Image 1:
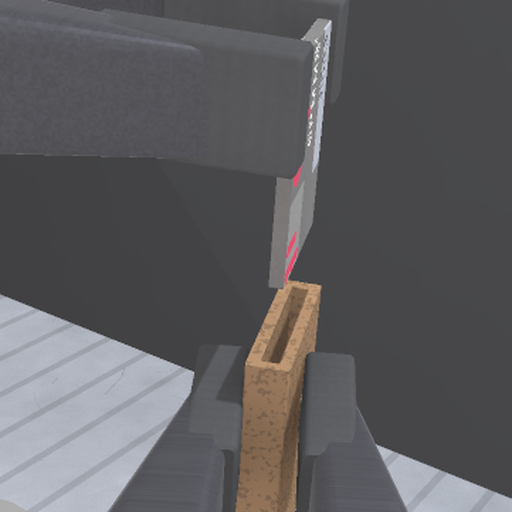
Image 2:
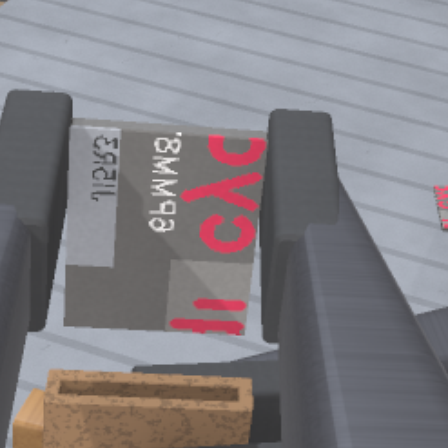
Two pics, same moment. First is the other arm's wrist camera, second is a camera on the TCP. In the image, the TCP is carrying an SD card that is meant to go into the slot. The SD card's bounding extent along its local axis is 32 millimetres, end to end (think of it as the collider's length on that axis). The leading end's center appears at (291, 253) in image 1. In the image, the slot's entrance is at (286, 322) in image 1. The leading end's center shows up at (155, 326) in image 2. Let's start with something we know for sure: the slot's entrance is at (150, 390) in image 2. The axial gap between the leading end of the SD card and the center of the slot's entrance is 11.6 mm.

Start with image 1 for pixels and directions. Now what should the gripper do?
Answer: It's lined up and straight, so guide it straight in.
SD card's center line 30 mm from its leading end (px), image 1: (309, 52)
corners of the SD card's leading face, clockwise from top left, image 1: (299, 222), (312, 224), (283, 290), (268, 287)
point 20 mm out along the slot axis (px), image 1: (296, 201)
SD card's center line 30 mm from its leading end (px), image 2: (169, 141)
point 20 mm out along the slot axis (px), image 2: (159, 278)
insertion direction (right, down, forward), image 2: [-0.14, 0.85, 0.51]
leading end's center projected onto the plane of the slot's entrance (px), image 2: (150, 390)
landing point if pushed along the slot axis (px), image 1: (286, 322)
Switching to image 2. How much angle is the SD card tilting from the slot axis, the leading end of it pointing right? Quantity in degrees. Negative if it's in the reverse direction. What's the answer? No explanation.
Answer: 0
